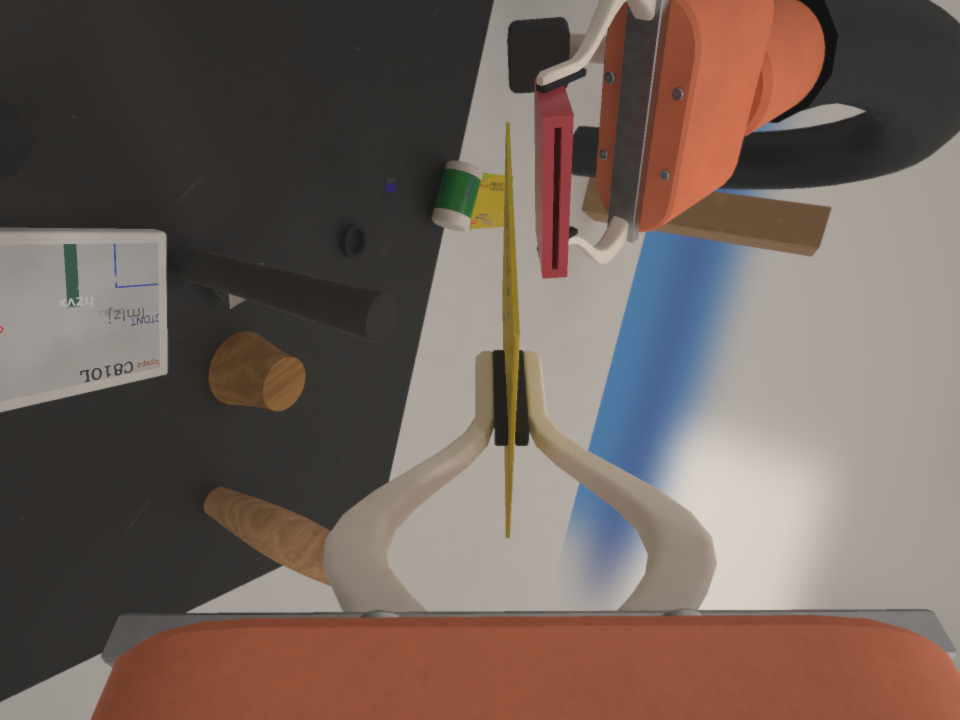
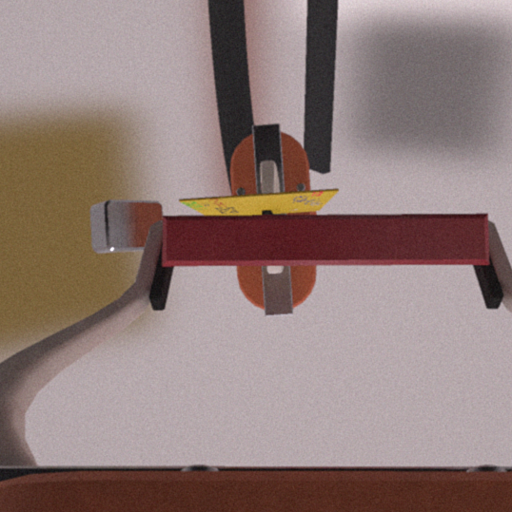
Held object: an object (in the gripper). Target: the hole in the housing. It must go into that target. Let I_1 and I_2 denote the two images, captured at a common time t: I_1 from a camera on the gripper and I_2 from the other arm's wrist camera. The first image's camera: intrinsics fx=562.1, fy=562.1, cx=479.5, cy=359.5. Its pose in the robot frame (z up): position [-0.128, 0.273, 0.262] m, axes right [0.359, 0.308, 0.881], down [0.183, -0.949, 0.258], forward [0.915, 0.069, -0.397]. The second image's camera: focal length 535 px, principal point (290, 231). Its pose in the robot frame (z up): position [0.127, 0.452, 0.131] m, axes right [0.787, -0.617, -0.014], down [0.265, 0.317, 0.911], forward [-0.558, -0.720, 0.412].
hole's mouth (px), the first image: (556, 205)
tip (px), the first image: (505, 218)
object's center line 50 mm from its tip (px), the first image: (508, 326)
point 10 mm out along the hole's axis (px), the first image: (559, 220)
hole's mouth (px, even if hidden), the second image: (317, 246)
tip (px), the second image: (259, 194)
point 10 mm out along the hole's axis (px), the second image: (316, 247)
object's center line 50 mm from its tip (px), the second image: (262, 207)
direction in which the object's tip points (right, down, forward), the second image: [0.03, -0.04, -1.00]
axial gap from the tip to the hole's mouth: 38.0 mm
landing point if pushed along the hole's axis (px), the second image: (248, 176)
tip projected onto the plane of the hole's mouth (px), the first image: (501, 160)
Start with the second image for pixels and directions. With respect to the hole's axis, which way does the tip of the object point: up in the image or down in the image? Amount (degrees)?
down, 1°
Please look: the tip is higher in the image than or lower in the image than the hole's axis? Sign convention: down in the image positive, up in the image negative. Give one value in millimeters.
-18.5
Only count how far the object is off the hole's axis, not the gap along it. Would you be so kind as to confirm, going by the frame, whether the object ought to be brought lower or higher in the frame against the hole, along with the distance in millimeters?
Lower, 18.5 mm
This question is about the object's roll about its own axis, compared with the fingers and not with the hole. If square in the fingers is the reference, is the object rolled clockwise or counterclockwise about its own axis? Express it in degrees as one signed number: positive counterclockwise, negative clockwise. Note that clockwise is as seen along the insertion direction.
0
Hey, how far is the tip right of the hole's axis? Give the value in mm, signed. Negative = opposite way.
-18.3
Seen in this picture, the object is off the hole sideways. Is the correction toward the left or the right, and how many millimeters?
Toward the right, 18.3 mm
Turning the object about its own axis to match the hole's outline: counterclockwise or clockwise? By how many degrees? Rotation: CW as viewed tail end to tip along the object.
counterclockwise, 4°
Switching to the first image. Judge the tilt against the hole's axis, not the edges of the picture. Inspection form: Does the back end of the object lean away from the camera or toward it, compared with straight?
The back end leans 2° toward the camera.
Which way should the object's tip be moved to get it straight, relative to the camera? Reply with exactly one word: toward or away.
toward
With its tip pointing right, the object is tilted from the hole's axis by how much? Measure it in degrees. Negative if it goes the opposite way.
1
